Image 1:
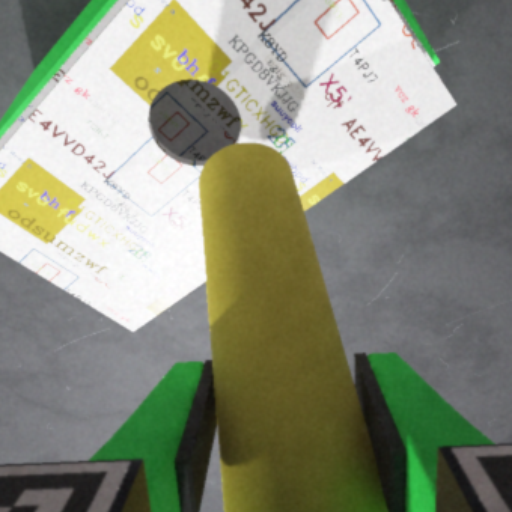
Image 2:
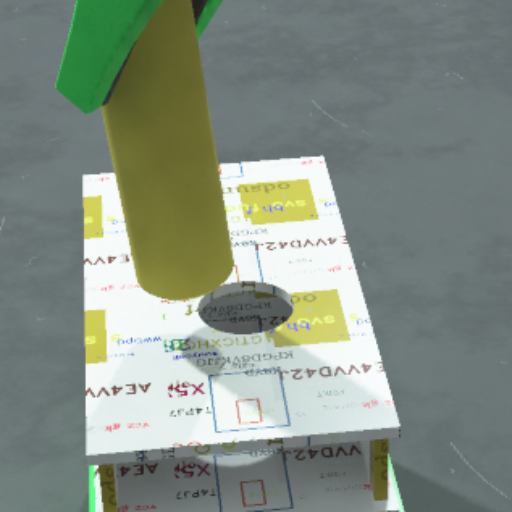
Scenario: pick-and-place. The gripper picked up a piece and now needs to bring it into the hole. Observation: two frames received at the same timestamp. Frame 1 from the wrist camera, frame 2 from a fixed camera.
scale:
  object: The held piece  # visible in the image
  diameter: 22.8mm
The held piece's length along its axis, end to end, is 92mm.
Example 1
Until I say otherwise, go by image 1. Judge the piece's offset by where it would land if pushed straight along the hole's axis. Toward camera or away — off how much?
5.5 mm away from the camera.
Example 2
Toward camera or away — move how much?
5.5 mm toward the camera.
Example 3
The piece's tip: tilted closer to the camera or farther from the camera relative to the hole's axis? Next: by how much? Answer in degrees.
0°
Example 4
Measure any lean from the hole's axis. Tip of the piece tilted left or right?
Left
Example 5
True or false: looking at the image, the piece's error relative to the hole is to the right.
True
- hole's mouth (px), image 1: (195, 125)
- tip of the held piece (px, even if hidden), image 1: (245, 180)
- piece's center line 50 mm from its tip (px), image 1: (275, 341)
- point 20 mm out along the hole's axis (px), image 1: (188, 170)
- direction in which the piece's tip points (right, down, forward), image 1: [-0.14, -0.73, 0.67]
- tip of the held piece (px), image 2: (186, 275)
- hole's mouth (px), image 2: (245, 307)
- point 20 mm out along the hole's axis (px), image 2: (242, 234)
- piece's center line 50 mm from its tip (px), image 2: (151, 89)
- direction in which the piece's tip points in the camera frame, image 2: [0.12, 0.82, 0.56]
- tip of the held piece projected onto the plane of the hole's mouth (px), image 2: (189, 322)
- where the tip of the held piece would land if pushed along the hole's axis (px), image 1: (246, 152)
